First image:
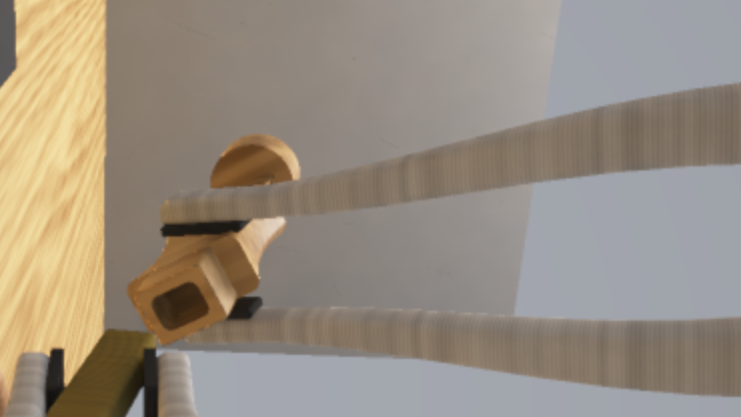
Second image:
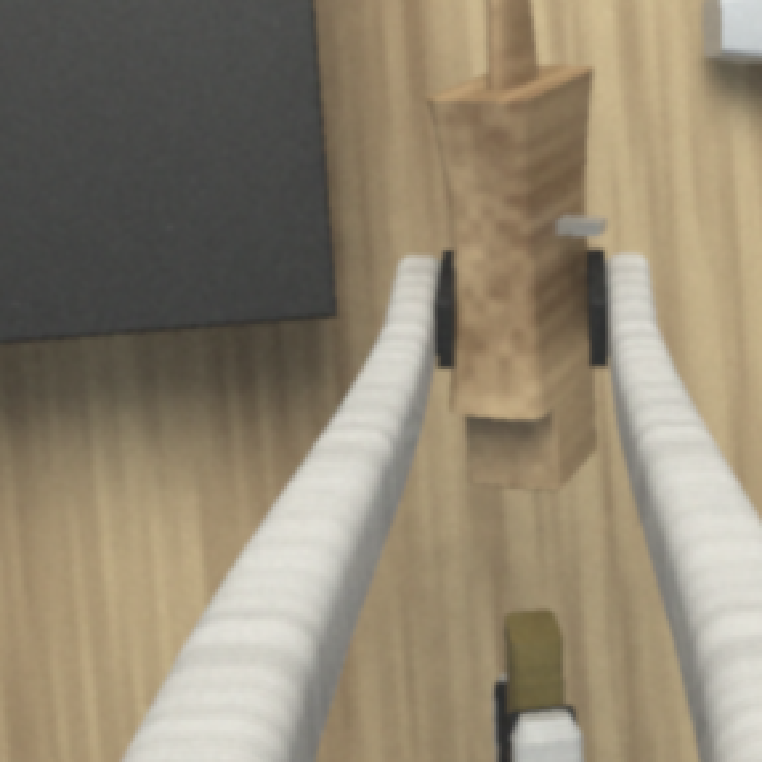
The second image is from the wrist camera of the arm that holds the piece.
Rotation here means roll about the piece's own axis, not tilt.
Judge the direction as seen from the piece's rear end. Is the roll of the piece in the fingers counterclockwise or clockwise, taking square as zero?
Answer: Clockwise
